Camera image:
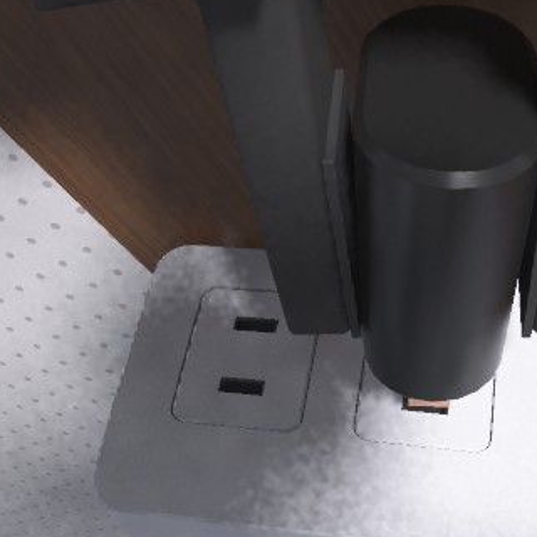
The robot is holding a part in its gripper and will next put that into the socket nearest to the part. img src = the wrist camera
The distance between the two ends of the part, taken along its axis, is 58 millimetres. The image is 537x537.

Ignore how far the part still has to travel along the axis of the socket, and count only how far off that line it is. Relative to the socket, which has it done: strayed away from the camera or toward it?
toward

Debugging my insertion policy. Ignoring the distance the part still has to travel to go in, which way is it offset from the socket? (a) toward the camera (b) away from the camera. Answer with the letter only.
a

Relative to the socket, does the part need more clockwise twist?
Yes.
